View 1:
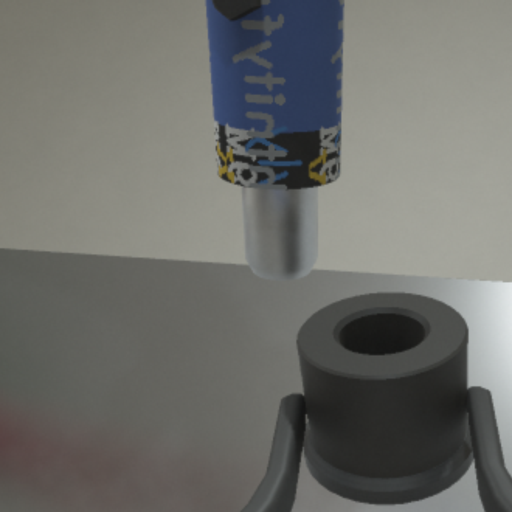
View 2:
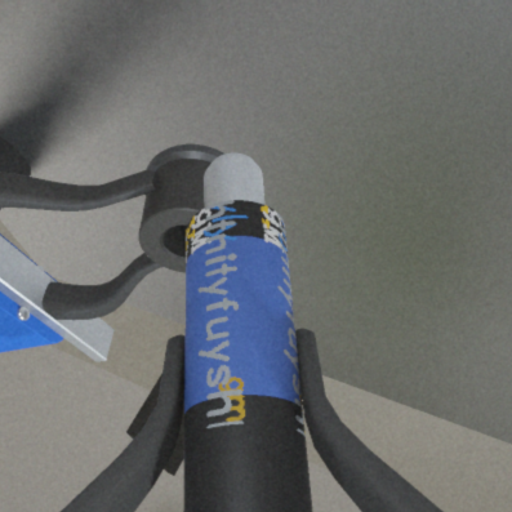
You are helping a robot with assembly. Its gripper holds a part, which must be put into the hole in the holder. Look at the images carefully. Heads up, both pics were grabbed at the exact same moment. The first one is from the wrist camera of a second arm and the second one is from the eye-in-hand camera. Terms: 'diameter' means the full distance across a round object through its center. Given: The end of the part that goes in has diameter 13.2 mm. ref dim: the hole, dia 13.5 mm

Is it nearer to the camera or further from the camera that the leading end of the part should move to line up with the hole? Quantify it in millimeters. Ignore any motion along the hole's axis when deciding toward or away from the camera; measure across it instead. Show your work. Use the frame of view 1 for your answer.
View 1: tip at [281, 269], hole at [381, 329]
View 2: tip at [232, 170], hole at [187, 244]
Let g be the gap along the axis, d the offset away from view 1's camera, and s the offset to the right in view 1
s ≈ -15.5 mm
In view 1 it looks 12.3 mm out along the axis: 0.87 g + 0.49 d + 0.04 s = 12.3
In view 2 it looks -17.8 mm out along the axis: 0.76 g - 0.44 d + 0.47 s = -17.8
Solving: g = 0.7 mm, d = 25.1 mm
Answer: 25.1 mm nearer
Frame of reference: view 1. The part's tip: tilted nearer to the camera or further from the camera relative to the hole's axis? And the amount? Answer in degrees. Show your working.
Tip at [281, 269]
30 mm back along its center line: [277, 94]
If it were straight, that would be at [255, 96]
The difference has a component of 1.0 px further from the camera
At about 1.2 px/mm, that's 1.0 / 1.2 = 0.8 mm
Its tail end leans asin(0.8 / 30) = 2° that way, so its tip points nearer to the camera
Answer: 2° nearer
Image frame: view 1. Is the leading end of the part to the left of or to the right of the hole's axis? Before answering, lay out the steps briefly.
Tip at [281, 269], hole at [381, 329]
Gap along the axis ≈ 0.7 mm
Pushed straight in, it lands at [282, 272]
Its miss has a component of 91.4 px to the left
Scale that way ≈ 5.92 px/mm
Offset = 91.4 / 5.92 = 15.4 mm
Answer: left
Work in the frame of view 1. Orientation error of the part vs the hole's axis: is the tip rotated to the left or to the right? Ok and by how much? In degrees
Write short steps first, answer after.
Tip at [281, 269]
30 mm back along its center line: [277, 94]
If it were straight, that would be at [255, 96]
The difference has a component of 21.6 px to the right
At about 6.25 px/mm, that's 21.6 / 6.25 = 3.5 mm
Its tail end leans asin(3.5 / 30) = 7° that way, so its tip points to the left
Answer: 7° left
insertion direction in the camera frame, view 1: [0.08, 0.84, 0.54]
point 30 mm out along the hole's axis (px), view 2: [174, 340]
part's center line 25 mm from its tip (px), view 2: [236, 262]
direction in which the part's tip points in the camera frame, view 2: [-0.01, -0.87, 0.49]
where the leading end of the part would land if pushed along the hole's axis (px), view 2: [233, 168]
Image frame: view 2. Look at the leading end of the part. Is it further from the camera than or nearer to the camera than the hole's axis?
nearer
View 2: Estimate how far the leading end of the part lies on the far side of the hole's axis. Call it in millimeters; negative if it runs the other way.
-28.1
